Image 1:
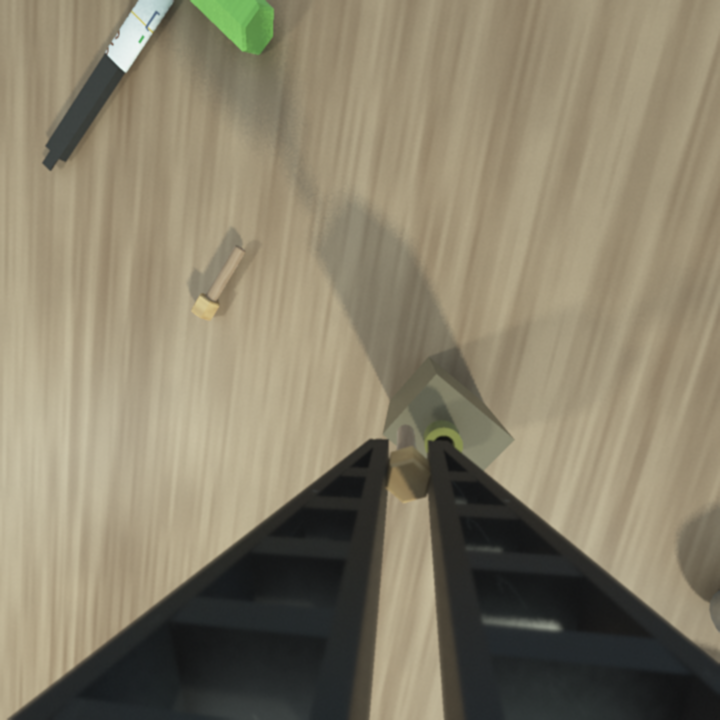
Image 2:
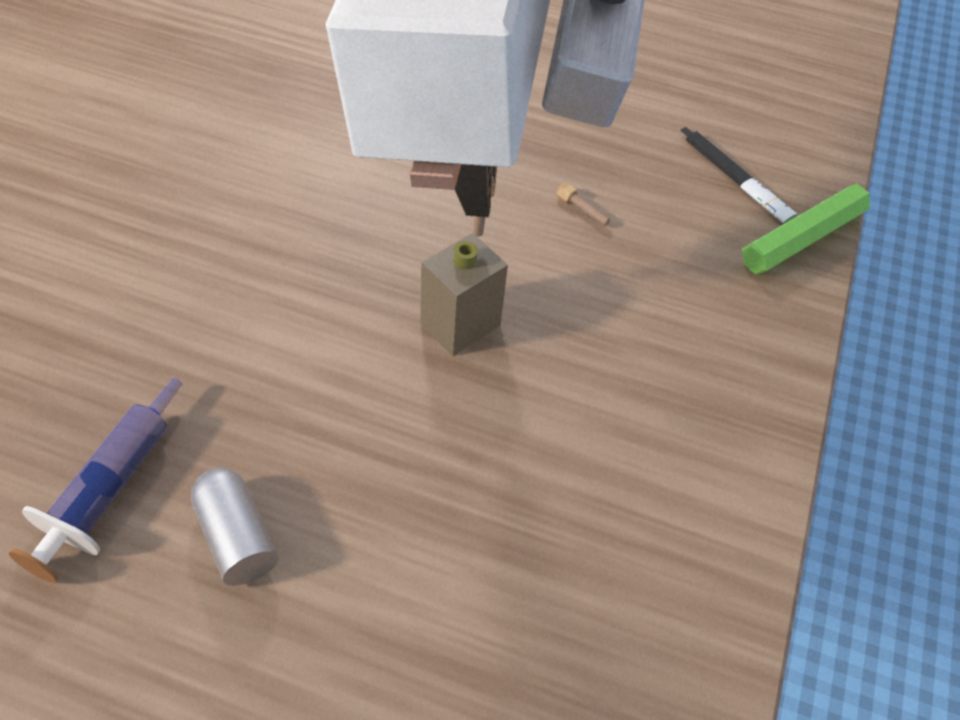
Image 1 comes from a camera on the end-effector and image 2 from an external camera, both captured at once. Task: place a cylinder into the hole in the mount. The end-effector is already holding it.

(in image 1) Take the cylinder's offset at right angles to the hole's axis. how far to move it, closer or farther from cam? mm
farther, 4.6 mm

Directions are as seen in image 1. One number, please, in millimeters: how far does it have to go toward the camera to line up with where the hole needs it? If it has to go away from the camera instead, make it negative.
-4.6 mm

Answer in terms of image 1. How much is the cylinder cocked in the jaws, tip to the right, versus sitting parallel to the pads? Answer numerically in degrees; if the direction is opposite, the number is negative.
-1

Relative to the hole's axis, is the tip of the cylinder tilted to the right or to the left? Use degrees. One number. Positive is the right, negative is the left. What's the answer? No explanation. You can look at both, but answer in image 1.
-1

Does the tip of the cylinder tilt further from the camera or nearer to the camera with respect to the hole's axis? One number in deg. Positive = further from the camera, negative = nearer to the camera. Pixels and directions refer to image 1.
1
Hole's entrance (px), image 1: [443, 445]
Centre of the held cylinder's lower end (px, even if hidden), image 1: [405, 432]
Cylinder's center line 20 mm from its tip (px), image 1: [407, 460]
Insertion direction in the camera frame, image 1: [0.13, -0.14, 0.98]
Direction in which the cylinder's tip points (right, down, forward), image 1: [0.11, -0.12, 0.99]
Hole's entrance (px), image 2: [465, 249]
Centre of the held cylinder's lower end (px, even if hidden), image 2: [478, 233]
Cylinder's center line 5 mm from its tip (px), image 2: [479, 225]
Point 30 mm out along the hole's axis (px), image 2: [469, 195]
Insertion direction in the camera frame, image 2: [-0.05, 0.59, 0.81]
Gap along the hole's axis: 0.2 mm
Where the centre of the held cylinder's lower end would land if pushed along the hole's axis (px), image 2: [478, 233]
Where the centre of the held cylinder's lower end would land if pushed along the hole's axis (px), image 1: [405, 432]
